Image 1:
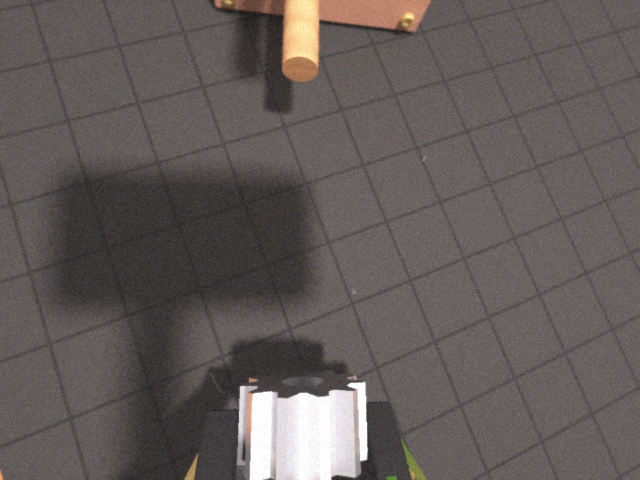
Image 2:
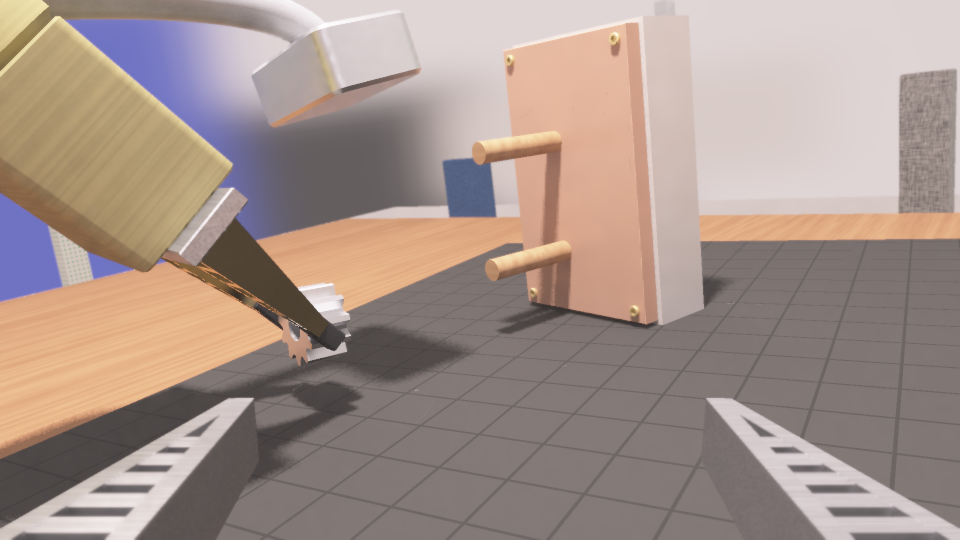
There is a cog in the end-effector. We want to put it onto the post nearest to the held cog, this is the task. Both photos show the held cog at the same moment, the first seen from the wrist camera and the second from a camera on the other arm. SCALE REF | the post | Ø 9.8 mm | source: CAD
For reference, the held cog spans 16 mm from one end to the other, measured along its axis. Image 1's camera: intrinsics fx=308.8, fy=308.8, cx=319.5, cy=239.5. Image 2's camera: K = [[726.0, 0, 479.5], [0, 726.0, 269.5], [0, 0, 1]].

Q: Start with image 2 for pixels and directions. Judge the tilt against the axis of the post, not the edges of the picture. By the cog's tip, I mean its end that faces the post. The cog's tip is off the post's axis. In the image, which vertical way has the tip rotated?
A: Down
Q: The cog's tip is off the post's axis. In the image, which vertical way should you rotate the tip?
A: Up
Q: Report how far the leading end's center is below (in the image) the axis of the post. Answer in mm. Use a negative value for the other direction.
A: 2
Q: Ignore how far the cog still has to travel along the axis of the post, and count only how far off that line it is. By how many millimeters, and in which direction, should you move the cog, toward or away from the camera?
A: 2 mm away from the camera
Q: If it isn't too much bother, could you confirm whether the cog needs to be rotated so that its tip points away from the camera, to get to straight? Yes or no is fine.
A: No
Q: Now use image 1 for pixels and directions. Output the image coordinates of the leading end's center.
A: (303, 381)
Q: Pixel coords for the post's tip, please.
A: (300, 69)
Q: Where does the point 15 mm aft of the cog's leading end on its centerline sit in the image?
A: (303, 451)
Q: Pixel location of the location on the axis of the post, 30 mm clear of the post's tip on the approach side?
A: (297, 175)
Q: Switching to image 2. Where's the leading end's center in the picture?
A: (332, 319)
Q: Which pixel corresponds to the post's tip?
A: (491, 270)
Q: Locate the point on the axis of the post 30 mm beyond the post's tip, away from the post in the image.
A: (437, 285)
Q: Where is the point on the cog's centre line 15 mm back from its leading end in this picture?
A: (296, 327)
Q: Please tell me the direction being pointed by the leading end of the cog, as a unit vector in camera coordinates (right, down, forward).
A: [0.78, -0.15, 0.60]
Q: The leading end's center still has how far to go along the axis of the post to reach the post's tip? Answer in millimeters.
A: 81 mm
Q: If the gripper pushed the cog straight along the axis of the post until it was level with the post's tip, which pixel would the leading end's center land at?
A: (496, 273)
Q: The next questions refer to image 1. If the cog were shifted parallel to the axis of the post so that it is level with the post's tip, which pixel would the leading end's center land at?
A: (309, 73)
